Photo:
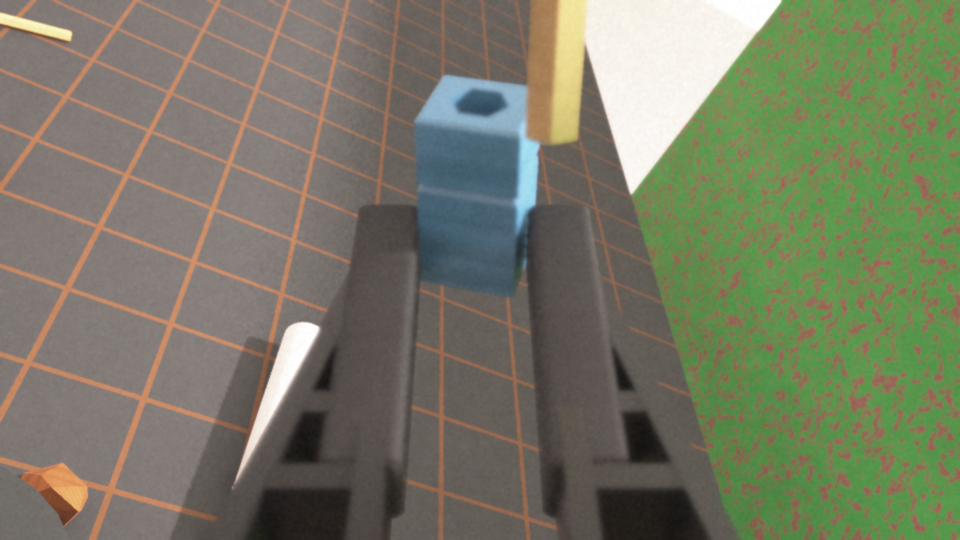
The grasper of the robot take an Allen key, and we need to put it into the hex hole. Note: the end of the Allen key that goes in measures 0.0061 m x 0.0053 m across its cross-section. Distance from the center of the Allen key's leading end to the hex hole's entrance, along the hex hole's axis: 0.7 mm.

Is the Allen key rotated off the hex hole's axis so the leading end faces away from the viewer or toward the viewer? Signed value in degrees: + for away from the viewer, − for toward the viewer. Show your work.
Leading end at (550,137)
10 mm back along its center line: (556,39)
If it were straight, that would be at (557,47)
The difference has a component of 9.8 px away from the viewer
At about 4.61 px/mm, that's 9.8 / 4.61 = 2.1 mm
Its tail end leans asin(2.1 / 10) = 12° that way, so its leading end points toward the viewer
=> -12
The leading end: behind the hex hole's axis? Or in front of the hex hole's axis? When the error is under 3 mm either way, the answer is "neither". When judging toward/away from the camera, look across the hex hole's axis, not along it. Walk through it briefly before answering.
Leading end at (550,137), hex hole at (480,102)
Gap along the axis ≈ 0.7 mm
Pushed straight in, it lands at (550,143)
Its miss has a component of 38.5 px toward the viewer
Scale that way ≈ 4.8 px/mm
Offset = 38.5 / 4.8 = 8.0 mm
=> In front
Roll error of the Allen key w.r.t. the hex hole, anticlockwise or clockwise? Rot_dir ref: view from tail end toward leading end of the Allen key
Clockwise
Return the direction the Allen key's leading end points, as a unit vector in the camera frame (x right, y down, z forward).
[-0.02, 0.89, 0.46]
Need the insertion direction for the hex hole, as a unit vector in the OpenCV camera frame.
[-0.01, 0.77, 0.64]
